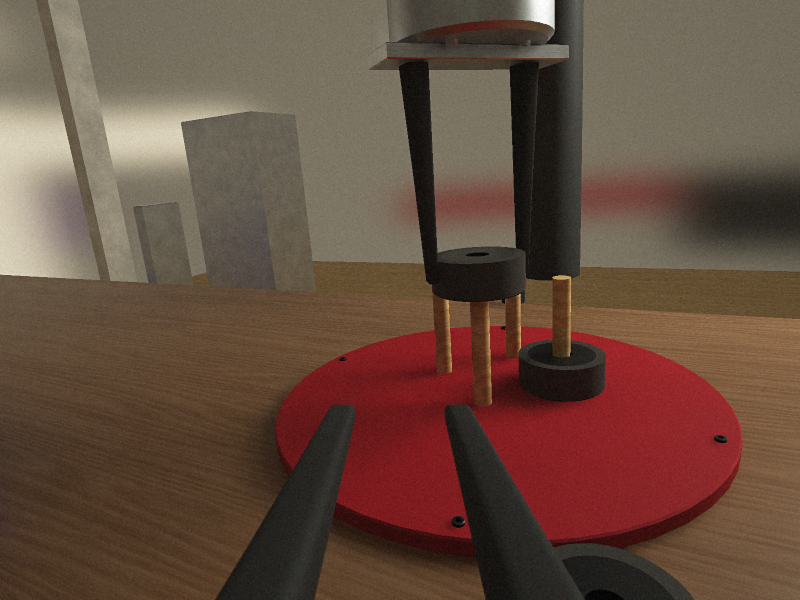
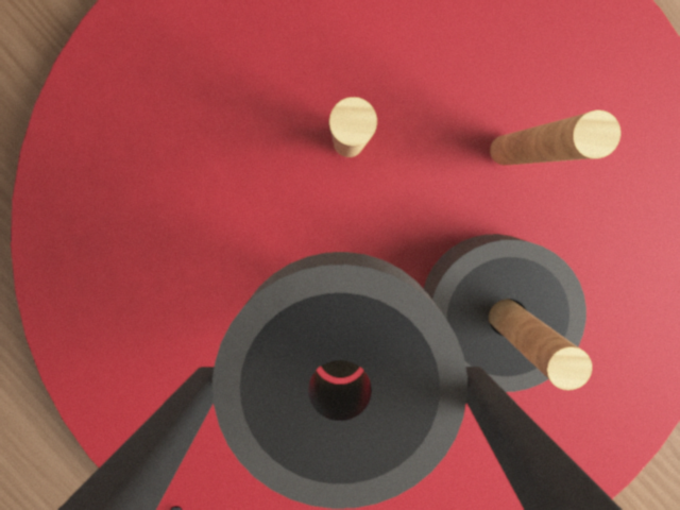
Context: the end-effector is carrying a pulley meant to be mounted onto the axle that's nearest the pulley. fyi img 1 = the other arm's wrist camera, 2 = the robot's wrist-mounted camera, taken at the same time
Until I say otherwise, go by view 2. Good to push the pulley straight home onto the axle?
Yes. It's lined up and straight, so push it straight on.
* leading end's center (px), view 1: (478, 290)
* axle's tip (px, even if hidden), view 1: (478, 291)
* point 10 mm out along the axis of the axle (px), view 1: (478, 270)
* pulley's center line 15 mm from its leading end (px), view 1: (477, 259)
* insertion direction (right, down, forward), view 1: [0.07, 0.96, 0.25]
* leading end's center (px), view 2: (340, 358)
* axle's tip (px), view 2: (340, 357)
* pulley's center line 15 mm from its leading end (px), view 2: (339, 385)
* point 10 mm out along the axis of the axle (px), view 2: (340, 374)
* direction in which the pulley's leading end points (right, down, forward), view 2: [0.00, -0.14, 0.99]
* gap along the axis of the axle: 0.5 mm
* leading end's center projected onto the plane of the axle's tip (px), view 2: (340, 357)
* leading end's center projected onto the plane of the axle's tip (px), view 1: (478, 291)
